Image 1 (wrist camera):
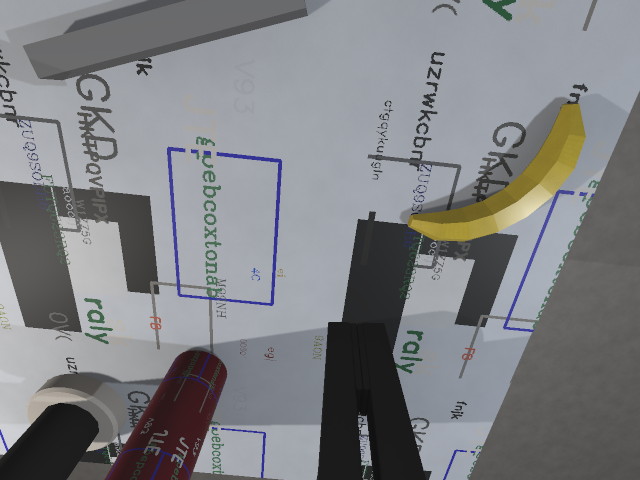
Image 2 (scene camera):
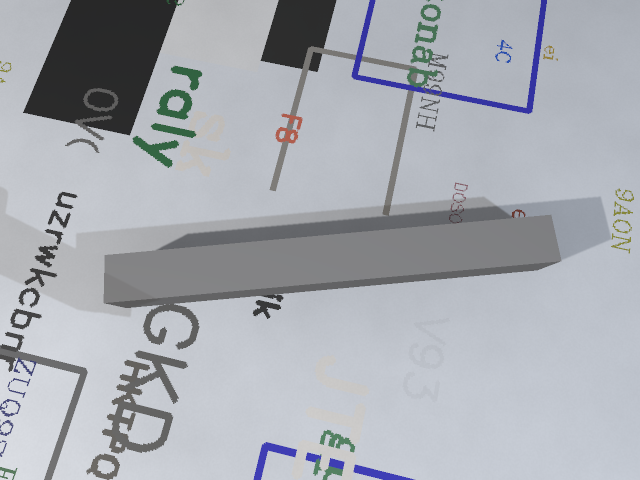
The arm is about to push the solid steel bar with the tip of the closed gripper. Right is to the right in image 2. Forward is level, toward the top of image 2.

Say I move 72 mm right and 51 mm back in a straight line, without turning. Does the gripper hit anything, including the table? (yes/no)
no
